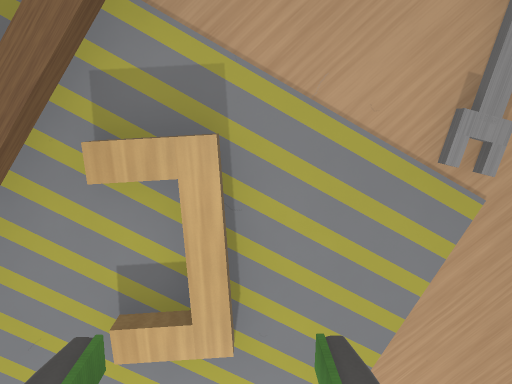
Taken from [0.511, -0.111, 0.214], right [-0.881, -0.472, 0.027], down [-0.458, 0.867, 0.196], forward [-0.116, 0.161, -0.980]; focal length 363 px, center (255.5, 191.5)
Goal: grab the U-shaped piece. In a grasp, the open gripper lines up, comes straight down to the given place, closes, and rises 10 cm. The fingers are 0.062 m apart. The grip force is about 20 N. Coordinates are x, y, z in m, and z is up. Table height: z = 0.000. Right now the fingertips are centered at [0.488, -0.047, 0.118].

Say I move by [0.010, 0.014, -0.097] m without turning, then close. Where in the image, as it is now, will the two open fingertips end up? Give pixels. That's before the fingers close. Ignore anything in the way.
[143, 256] and [254, 256]

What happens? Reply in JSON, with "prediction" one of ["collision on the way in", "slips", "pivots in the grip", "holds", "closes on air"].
{"prediction": "closes on air"}

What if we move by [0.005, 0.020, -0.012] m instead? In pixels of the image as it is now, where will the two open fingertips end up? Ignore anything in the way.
[80, 370] and [265, 369]

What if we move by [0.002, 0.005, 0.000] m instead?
[93, 362] and [302, 360]

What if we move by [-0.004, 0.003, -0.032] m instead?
[143, 311] and [304, 310]

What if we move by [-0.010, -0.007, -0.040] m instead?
[173, 285] and [327, 285]
